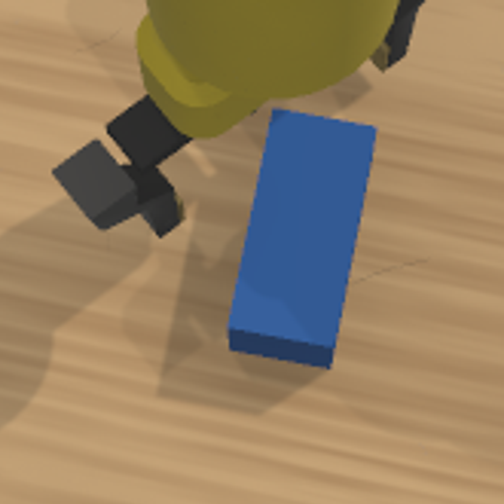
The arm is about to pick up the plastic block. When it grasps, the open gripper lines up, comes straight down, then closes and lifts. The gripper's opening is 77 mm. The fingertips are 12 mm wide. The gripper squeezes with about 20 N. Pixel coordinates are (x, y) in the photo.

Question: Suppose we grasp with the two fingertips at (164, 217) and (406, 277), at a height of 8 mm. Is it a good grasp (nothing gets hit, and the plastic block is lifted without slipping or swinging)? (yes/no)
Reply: yes
